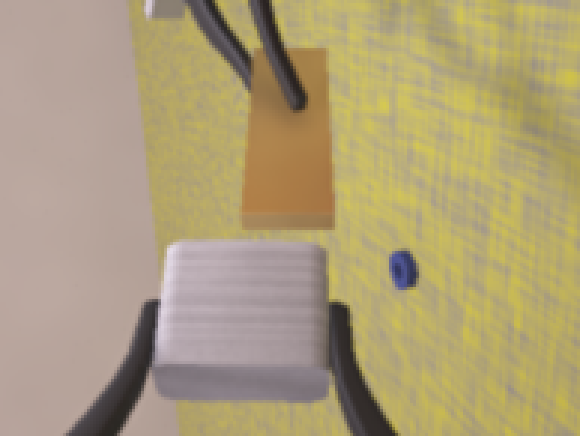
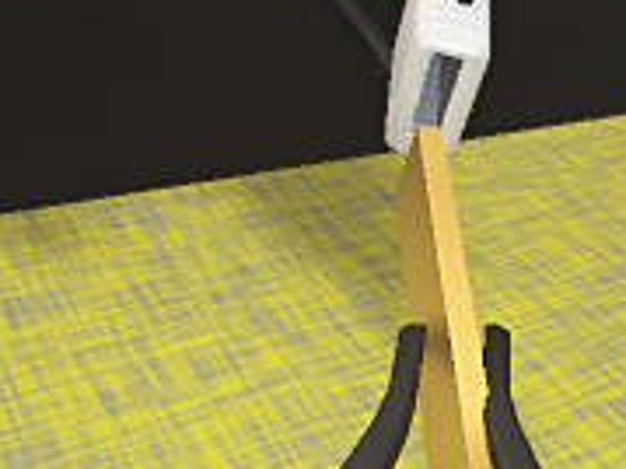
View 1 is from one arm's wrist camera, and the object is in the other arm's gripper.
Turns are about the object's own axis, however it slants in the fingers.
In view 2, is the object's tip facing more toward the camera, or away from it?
Away
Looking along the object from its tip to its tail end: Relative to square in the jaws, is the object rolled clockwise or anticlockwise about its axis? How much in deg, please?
Anticlockwise, 18°
